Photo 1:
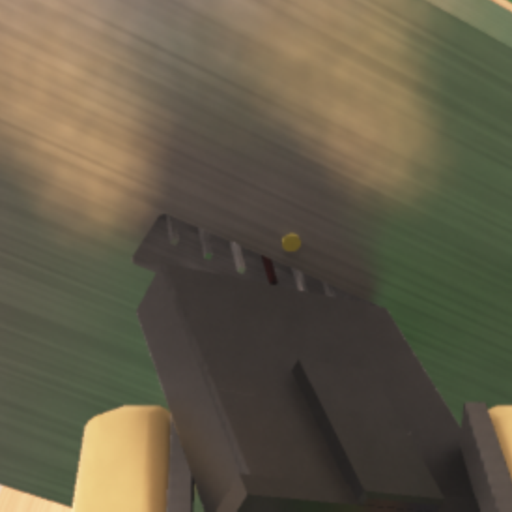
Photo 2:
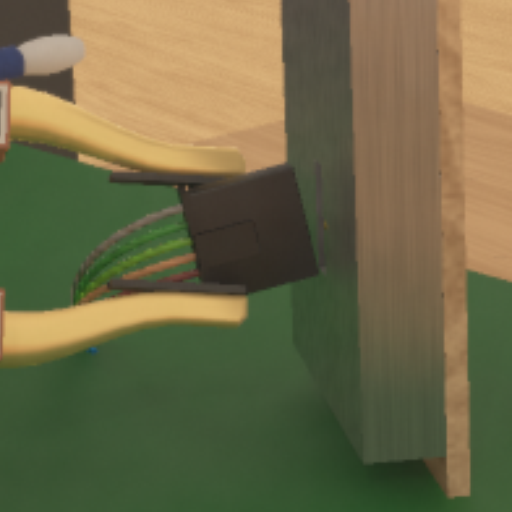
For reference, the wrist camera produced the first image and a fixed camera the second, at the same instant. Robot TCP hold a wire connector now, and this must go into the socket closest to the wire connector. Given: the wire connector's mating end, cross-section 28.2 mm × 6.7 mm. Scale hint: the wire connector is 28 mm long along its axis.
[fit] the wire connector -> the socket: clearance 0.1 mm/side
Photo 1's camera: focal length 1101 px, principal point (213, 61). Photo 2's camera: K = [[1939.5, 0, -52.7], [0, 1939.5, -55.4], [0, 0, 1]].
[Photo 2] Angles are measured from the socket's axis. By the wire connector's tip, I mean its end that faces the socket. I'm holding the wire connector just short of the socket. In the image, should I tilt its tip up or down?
Down
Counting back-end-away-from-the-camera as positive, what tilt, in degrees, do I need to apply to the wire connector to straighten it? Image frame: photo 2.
-2 degrees
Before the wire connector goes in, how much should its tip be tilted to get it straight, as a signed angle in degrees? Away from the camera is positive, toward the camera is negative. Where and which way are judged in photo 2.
+2°
